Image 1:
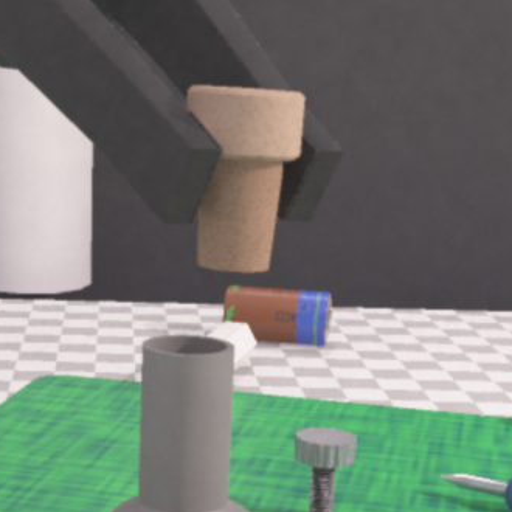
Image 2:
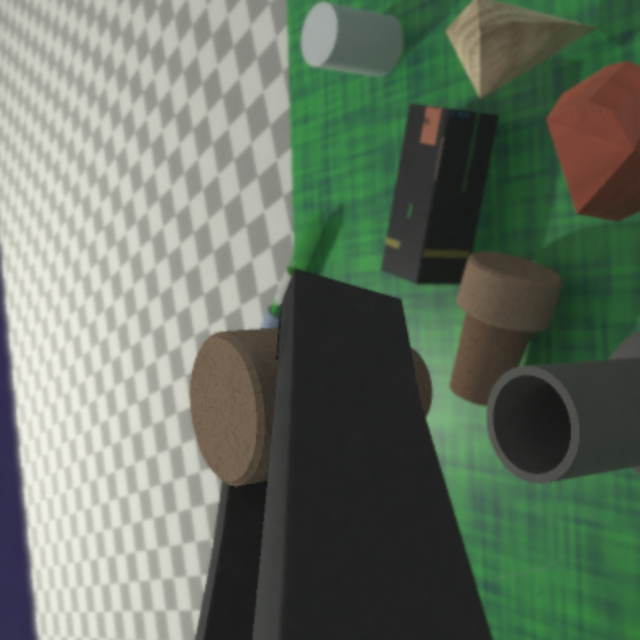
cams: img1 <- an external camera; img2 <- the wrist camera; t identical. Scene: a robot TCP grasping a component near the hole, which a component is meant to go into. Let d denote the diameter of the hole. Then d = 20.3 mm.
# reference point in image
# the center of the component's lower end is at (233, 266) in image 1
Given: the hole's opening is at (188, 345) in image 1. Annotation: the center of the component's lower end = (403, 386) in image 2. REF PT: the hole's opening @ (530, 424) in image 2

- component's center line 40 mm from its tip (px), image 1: (245, 99)
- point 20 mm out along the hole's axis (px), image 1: (191, 268)
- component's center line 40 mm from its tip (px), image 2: (232, 407)
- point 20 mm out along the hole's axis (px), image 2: (459, 433)
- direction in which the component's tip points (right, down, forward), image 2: [0.87, -0.04, 0.49]
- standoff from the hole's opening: 23.0 mm
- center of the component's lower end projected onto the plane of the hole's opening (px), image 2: (483, 379)
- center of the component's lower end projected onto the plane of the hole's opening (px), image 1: (228, 356)
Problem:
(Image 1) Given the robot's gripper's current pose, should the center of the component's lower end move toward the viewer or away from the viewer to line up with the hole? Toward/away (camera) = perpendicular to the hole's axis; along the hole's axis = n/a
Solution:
away
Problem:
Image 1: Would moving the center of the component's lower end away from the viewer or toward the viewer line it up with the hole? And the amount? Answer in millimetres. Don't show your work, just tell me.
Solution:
away, 11.0 mm
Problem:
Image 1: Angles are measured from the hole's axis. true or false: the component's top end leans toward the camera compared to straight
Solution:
false
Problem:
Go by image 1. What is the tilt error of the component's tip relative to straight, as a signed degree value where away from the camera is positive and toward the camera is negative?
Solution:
-2°
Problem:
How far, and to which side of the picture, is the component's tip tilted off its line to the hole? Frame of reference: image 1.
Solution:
2° to the left
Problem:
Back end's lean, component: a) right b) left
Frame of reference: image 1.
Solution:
a
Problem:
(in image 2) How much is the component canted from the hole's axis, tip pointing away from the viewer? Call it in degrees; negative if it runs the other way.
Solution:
-1
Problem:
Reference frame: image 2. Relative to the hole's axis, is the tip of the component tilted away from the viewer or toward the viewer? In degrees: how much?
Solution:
toward, 1°
